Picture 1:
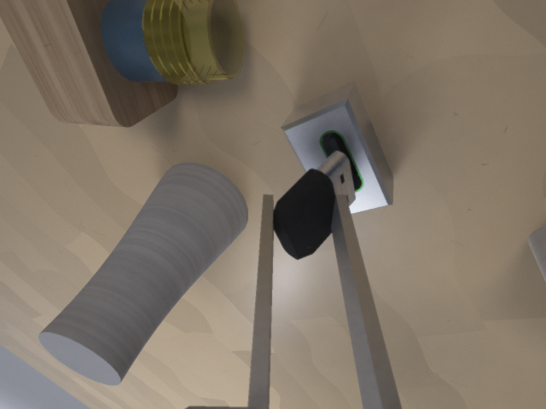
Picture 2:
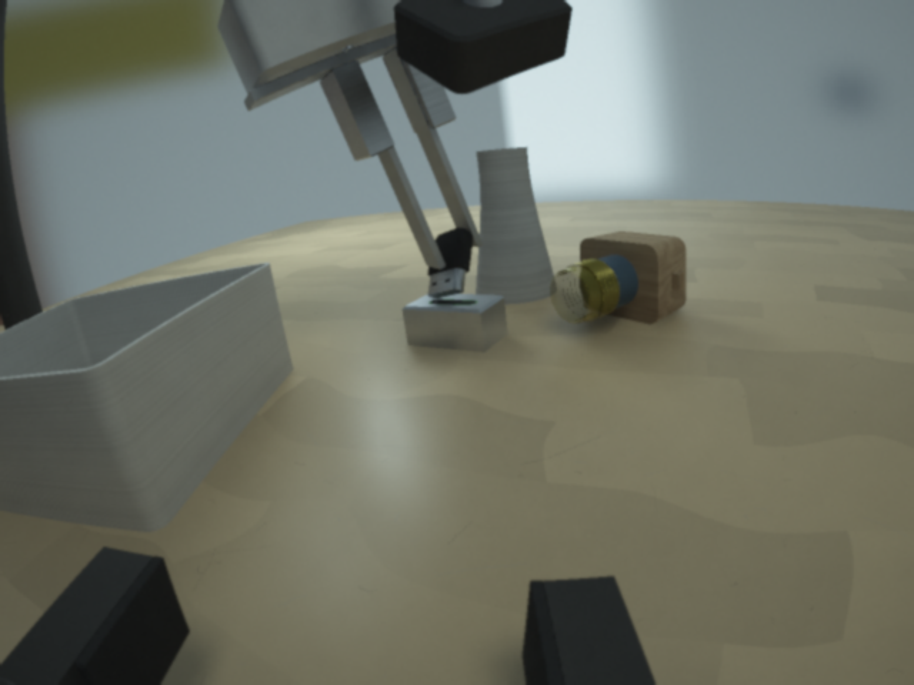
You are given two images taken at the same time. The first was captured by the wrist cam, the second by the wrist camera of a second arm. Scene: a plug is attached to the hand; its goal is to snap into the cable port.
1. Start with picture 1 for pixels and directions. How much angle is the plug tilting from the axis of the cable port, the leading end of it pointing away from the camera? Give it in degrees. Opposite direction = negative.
-24.2
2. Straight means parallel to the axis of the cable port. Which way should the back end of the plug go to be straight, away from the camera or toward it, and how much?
Toward the camera, 24.2 degrees.
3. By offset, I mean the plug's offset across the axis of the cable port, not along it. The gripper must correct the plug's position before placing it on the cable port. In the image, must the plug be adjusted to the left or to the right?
To the left
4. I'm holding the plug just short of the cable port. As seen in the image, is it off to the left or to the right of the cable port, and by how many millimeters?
To the right, 2 mm
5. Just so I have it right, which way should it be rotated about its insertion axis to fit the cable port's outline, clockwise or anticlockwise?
Anticlockwise
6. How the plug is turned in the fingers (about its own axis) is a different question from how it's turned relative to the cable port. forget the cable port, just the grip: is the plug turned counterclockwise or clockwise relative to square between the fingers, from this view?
counterclockwise
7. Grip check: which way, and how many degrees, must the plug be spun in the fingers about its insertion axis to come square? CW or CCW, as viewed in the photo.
CW 22.4°
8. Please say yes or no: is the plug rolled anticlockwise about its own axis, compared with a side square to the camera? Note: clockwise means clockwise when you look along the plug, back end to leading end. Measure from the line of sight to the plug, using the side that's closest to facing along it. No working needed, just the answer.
yes
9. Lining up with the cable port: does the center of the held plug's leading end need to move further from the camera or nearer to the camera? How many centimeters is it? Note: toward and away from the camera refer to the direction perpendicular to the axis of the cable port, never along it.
0.3 cm nearer
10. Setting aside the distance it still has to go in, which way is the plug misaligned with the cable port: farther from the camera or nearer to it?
Farther
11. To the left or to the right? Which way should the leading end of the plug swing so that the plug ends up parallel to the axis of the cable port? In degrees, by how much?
24.4° left
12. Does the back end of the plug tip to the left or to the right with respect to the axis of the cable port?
left
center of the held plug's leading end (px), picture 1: (345, 177)
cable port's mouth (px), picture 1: (342, 163)
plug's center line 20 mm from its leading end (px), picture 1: (311, 212)
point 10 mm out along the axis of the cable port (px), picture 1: (338, 176)
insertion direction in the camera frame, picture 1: [0.30, -0.58, 0.75]
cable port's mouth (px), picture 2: (452, 302)
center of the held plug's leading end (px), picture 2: (445, 293)
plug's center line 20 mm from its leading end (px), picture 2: (449, 258)
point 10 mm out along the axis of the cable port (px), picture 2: (450, 283)
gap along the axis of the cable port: 0.4 cm
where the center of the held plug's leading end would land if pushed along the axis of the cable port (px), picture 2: (446, 302)
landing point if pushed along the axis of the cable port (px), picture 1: (346, 171)
